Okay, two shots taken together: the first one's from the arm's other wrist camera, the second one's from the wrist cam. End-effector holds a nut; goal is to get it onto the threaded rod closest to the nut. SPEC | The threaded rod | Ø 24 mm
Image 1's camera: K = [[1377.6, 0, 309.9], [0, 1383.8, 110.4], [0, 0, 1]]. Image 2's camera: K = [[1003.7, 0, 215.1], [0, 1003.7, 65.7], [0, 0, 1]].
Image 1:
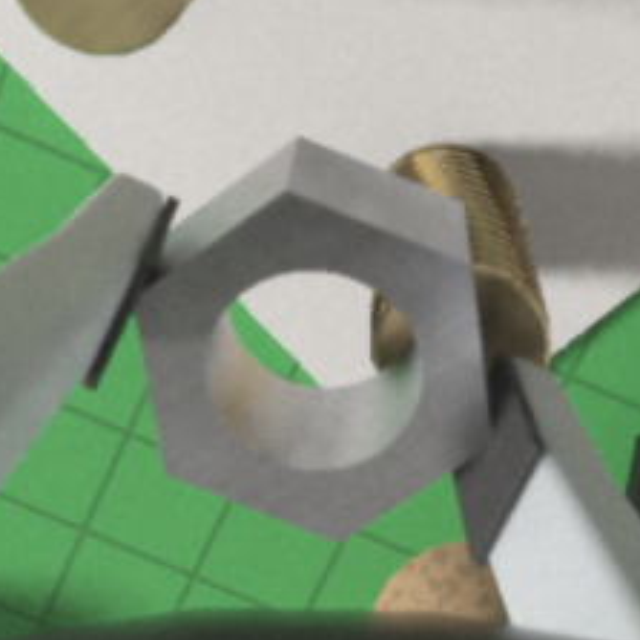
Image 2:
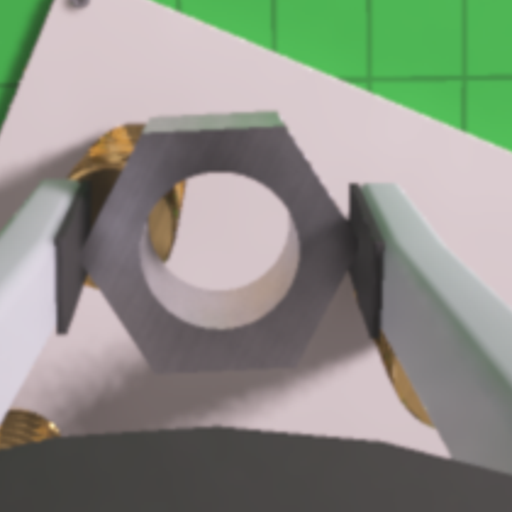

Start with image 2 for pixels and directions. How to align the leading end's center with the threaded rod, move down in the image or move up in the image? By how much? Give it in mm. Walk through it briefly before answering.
Leading end at (218, 221), threaded rod at (111, 228)
Gap along the axis ≈ 0.3 mm
Pushed straight on, it lands at (218, 221)
Its miss has a component of 7.9 px up in the image
Scale that way ≈ 5.56 px/mm
Offset = 7.9 / 5.56 = 1.4 mm
Final answer: 1.4 mm down
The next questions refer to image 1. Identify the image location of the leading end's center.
(322, 299)
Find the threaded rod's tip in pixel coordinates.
(461, 350)
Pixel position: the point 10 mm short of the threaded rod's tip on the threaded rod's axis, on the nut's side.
(465, 386)
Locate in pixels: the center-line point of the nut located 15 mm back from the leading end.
(315, 352)
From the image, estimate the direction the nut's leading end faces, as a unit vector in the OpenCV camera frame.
[0.06, -0.28, 0.96]
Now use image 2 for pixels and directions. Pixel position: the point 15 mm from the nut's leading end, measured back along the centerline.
(219, 242)
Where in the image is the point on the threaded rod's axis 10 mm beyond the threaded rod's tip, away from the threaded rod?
(104, 243)
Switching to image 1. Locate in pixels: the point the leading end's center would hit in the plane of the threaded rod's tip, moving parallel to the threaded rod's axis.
(323, 298)
